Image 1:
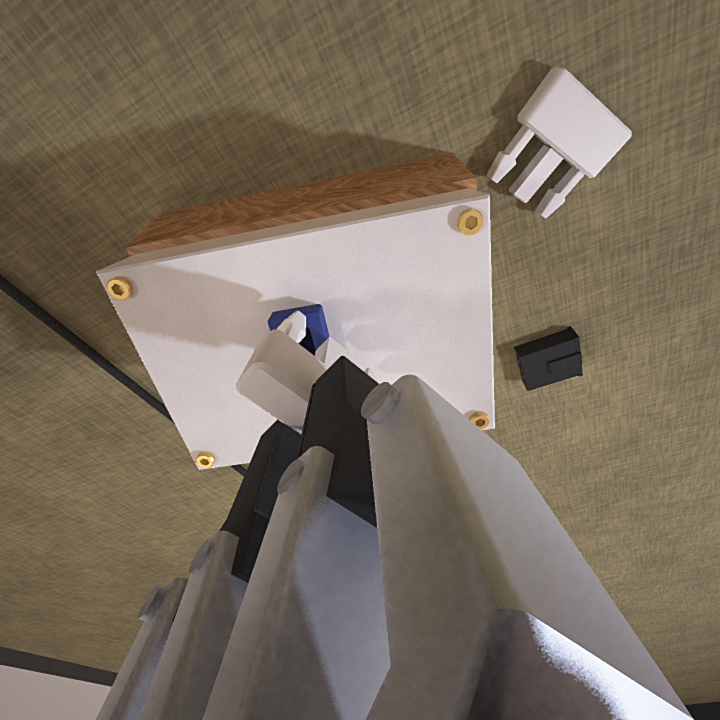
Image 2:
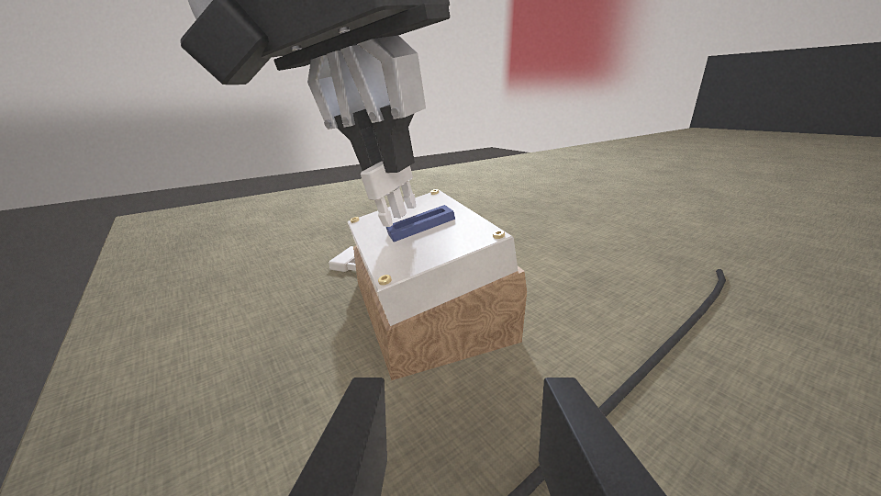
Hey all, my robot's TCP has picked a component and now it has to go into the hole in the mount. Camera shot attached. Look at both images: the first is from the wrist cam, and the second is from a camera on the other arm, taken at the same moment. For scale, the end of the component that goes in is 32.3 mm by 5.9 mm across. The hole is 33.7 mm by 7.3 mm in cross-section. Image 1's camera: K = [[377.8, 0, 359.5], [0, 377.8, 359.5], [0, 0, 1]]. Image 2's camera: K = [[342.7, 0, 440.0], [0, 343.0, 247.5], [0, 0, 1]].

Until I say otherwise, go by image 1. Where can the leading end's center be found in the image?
(331, 349)
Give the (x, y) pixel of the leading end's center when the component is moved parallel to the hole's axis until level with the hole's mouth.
(332, 346)
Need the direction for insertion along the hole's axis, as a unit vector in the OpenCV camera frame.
[0.01, -0.47, 0.88]
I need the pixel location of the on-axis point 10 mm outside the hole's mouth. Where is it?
(306, 397)
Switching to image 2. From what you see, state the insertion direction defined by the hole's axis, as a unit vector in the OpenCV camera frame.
[0.22, 0.86, 0.47]
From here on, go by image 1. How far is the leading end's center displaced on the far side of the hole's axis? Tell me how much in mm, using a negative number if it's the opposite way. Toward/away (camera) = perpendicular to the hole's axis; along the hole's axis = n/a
-12.2
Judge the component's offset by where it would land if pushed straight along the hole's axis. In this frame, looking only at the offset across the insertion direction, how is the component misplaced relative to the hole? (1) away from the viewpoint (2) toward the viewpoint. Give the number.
2
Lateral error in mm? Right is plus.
4.3 mm
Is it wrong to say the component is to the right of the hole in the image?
No
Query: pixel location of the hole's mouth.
(310, 378)
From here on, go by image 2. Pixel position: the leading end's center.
(400, 216)
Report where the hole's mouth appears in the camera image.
(419, 218)
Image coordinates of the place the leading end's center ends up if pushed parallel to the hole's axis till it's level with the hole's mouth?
(401, 219)
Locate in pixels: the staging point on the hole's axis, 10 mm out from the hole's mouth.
(415, 203)
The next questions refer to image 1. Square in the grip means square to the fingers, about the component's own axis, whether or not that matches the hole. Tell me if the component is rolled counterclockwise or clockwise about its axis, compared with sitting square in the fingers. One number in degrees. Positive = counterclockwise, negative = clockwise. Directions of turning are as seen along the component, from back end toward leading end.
0
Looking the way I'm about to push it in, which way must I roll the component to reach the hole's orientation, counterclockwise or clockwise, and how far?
Clockwise, 37°.
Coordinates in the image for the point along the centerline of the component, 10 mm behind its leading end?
(328, 367)
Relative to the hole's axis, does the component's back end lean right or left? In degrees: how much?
0°
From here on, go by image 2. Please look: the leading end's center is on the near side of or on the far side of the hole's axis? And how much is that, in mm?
Far side, 6.7 mm
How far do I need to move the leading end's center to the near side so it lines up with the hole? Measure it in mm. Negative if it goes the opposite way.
6.7
